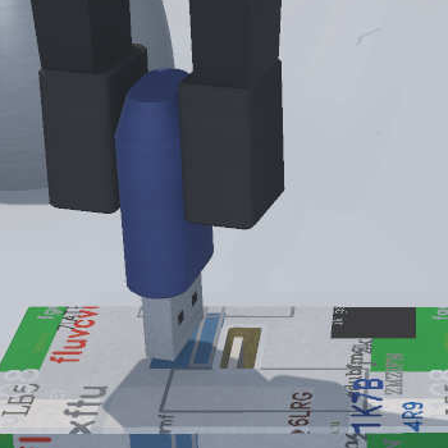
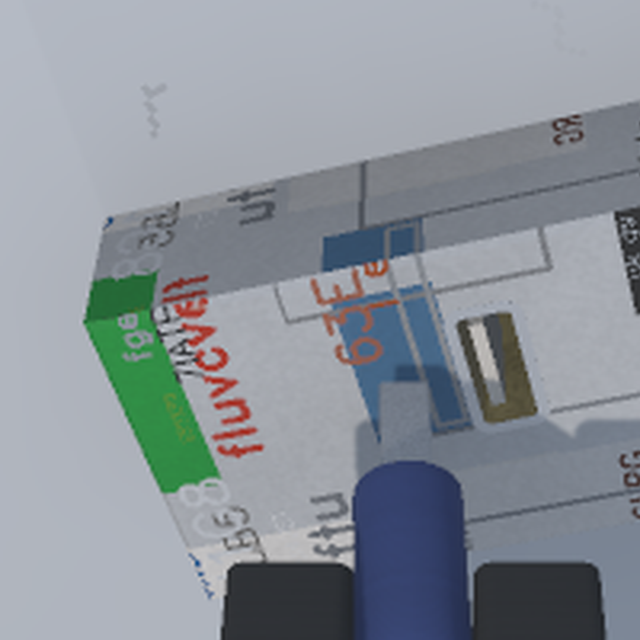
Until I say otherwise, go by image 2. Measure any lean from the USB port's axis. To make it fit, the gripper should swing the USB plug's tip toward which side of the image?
Right
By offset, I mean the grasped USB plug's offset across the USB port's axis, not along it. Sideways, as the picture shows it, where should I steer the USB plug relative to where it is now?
Further right
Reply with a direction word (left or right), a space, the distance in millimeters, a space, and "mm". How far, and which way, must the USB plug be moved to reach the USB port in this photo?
right 8.8 mm
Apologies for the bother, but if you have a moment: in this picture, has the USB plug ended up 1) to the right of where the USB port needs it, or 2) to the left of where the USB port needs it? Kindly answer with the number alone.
2
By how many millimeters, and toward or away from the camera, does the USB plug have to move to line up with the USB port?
4.2 mm toward the camera.
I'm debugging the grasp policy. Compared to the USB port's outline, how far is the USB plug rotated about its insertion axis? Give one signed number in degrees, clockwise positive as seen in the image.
14°
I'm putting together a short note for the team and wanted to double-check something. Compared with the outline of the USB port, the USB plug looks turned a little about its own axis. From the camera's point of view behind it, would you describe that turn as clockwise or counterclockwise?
Clockwise
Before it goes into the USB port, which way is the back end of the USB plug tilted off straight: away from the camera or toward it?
The back end is tilted 5° away from the camera.
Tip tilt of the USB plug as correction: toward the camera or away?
As correction, the tip should be tilted 5° away from the camera.
